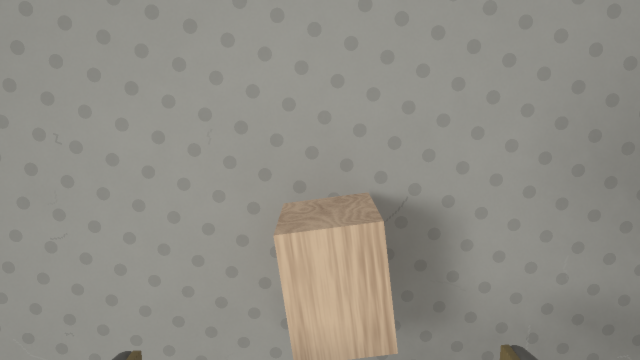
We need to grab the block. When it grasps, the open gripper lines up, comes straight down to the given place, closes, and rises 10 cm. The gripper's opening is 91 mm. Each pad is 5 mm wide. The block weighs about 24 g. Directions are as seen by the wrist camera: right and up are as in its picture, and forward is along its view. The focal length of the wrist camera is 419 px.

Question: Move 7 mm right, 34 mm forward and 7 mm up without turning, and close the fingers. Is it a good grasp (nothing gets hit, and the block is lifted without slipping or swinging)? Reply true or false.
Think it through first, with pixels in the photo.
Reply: Open fingertips: [205, 294] and [477, 290]
Their height above the table: 11 mm
Way in: clear.
The fingers overlap it by 23 mm from their tips.
Width at the pads: 29 mm
Once gripped, the pads press on it about 5° from head-on.
Weight: about 24 g
Center of mass: [335, 270], 10 mm horizontally from the middle of where it's gripped
The pads can hold that.
Answer: true

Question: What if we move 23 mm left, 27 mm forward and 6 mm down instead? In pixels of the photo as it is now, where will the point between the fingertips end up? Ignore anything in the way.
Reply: [249, 336]

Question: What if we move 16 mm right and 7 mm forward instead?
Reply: [378, 343]
